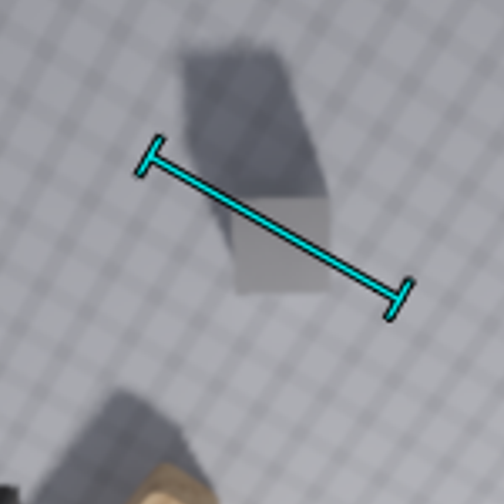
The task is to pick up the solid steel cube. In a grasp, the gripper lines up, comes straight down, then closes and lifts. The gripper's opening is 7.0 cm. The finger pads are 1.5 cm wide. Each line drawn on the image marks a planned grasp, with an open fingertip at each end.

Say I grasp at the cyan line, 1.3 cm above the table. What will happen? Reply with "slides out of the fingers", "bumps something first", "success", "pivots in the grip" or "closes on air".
success
